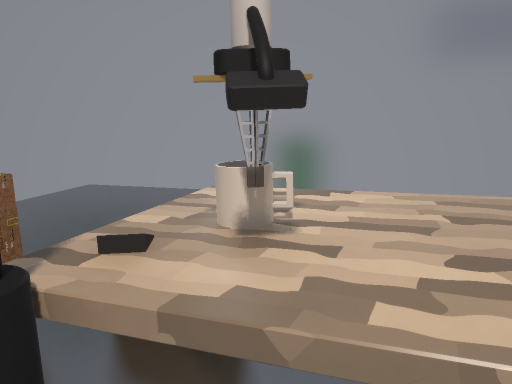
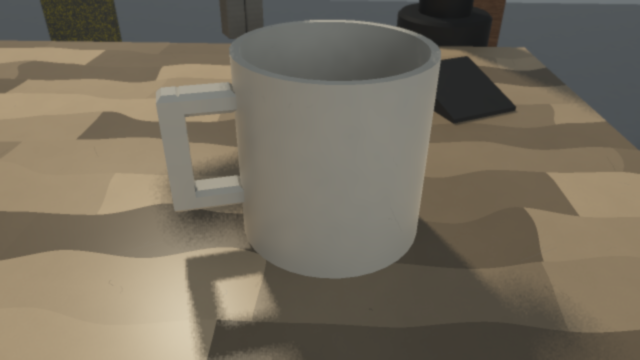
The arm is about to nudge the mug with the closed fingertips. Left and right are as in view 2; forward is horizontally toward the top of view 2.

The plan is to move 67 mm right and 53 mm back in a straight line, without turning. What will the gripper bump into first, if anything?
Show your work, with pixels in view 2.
Path of the gripper's tip: [243, 34] to [382, 70]
Height above the table: 63 mm to 63 mm
After 46 mm, a finger hits the mug at [300, 21].
Answer: The mug
